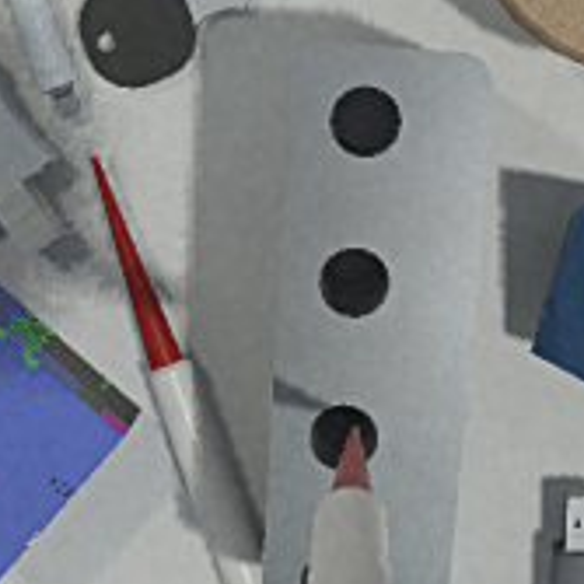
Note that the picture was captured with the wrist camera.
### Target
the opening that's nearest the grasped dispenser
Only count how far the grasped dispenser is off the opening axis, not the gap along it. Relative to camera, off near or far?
Near
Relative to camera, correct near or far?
Far
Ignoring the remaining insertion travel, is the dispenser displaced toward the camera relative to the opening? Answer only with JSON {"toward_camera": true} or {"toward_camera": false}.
{"toward_camera": true}
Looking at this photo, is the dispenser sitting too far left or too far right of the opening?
It's sitting too far right.
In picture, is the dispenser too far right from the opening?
Yes
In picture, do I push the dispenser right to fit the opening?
No
